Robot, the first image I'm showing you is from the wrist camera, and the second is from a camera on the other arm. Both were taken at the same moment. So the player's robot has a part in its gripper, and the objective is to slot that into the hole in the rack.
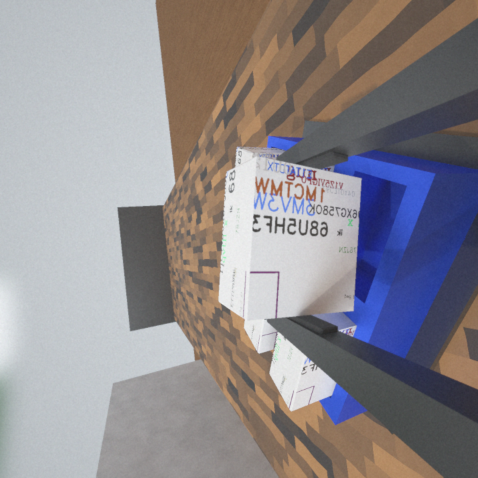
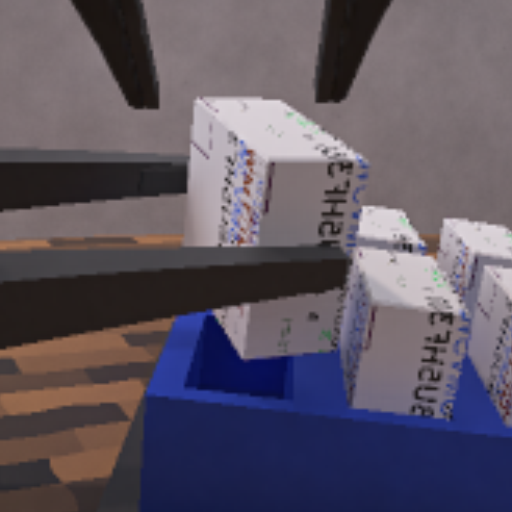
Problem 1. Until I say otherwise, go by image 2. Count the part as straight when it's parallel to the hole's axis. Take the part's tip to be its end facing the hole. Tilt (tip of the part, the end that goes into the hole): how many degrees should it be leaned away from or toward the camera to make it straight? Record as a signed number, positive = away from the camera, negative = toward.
-9.1°
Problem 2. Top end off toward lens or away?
toward
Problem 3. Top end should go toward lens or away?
away
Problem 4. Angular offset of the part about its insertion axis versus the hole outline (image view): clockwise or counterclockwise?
counterclockwise
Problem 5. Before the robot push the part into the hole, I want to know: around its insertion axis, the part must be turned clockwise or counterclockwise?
Clockwise
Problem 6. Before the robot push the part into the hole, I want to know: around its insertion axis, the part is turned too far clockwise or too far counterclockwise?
Too far counterclockwise
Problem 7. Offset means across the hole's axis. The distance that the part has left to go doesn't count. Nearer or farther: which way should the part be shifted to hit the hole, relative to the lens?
Nearer
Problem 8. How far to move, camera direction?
2 mm toward the camera.
